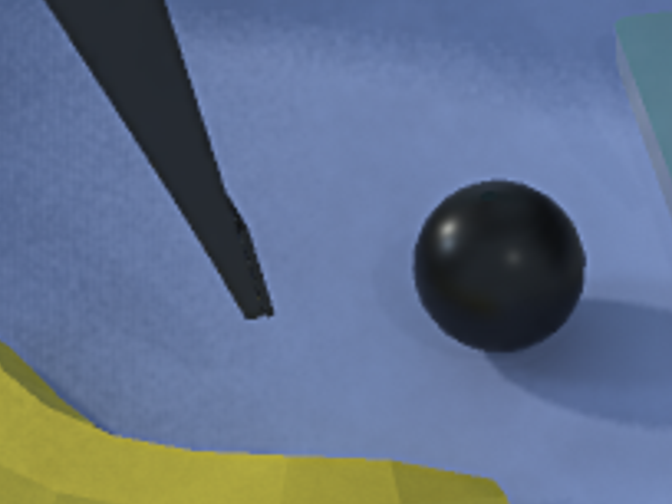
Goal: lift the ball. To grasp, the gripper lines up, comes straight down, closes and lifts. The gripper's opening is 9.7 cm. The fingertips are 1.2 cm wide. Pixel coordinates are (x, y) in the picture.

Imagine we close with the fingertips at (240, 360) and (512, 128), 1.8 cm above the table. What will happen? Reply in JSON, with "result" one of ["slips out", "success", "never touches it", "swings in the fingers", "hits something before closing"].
{"result": "never touches it"}
